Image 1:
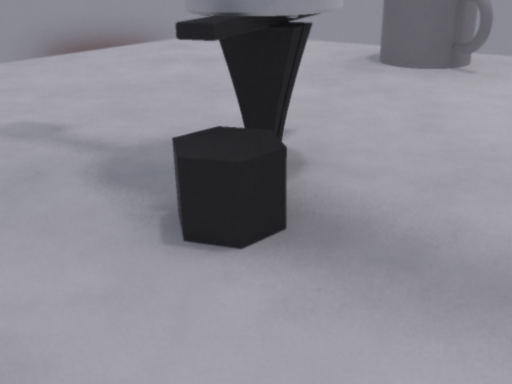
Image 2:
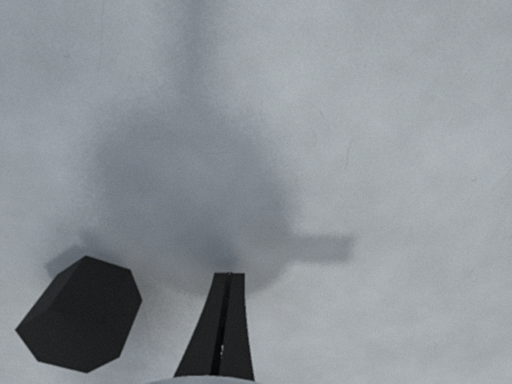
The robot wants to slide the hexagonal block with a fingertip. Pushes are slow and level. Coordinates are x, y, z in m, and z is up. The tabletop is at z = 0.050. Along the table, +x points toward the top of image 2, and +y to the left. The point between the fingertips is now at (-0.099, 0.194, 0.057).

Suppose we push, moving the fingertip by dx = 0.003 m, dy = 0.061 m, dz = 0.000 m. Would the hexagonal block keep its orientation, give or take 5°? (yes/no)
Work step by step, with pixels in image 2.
The push goes from (229, 280) to (97, 275).
In image 2, it goes mostly left.
The center of mass is at (86, 313). Projected to the push's height, it's at (94, 299).
The push's line passes above the center of mass.
Pushing left, above the center of mass, turns it counterclockwise.
Answer: no
